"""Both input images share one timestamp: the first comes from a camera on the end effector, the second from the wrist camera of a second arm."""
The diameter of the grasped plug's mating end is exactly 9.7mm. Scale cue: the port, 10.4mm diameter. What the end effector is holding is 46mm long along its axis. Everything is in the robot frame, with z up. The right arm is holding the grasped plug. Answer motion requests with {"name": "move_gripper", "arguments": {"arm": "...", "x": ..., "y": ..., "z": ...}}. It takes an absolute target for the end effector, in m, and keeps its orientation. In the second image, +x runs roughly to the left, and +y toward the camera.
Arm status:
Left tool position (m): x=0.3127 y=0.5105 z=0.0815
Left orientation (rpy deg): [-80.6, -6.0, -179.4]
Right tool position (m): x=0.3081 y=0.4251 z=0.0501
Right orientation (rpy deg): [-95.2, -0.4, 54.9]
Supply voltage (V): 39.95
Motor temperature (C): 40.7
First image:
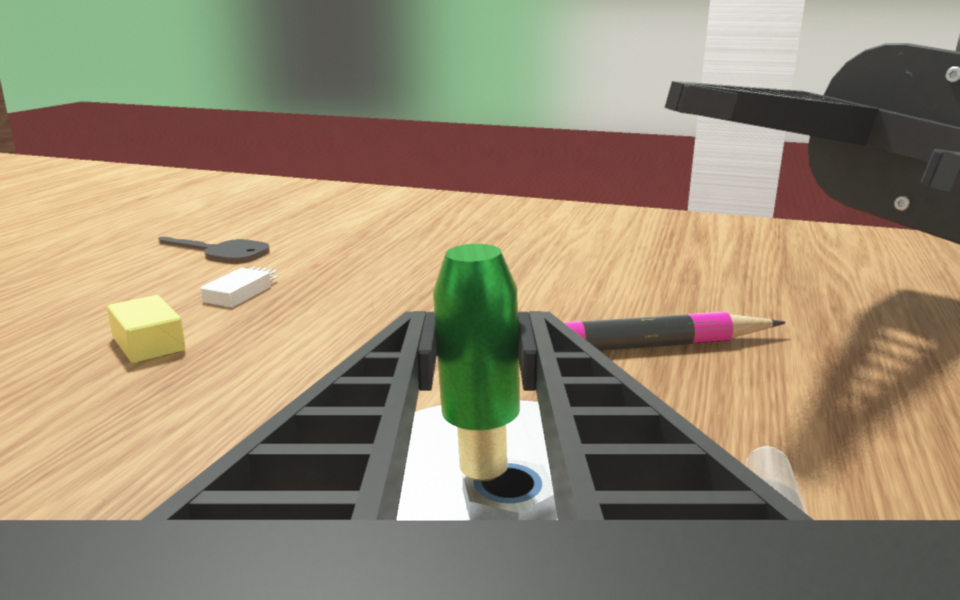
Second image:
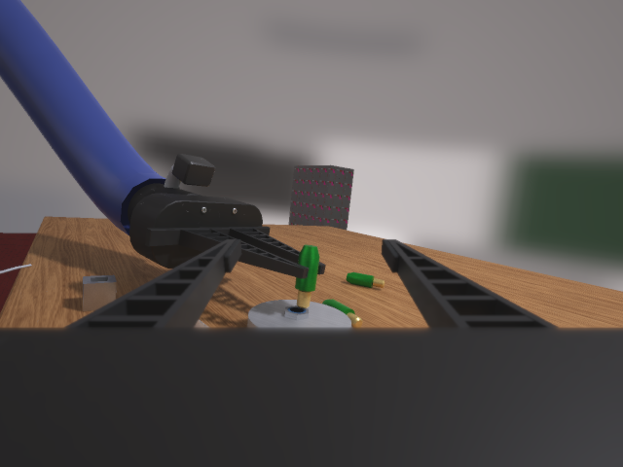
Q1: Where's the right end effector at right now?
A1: x=0.3081 y=0.4251 z=0.0501
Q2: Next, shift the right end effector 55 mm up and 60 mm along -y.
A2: {"name": "move_gripper", "arguments": {"arm": "right", "x": 0.3081, "y": 0.3651, "z": 0.1051}}
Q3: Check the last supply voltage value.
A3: 39.95 V
